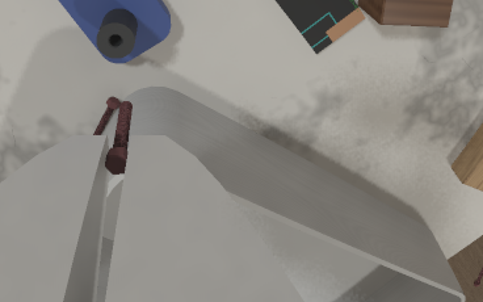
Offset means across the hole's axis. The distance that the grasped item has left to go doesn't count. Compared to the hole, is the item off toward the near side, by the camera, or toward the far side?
Toward the near side, 2 mm.
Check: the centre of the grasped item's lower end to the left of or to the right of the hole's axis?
Right
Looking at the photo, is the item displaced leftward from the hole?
No
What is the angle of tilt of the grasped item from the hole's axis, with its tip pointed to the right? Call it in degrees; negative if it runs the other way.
0
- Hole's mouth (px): (115, 41)
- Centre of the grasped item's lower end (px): (126, 105)
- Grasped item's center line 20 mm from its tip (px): (118, 159)
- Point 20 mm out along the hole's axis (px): (108, 69)
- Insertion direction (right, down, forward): [0.00, -0.56, 0.83]
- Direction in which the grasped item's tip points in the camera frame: [0.00, -0.56, 0.83]
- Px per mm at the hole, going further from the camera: 2.9
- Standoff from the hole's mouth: 41 mm
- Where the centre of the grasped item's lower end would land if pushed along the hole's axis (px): (136, 38)
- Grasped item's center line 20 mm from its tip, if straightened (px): (118, 159)
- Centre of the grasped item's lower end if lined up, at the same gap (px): (97, 109)
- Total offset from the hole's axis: 7 mm
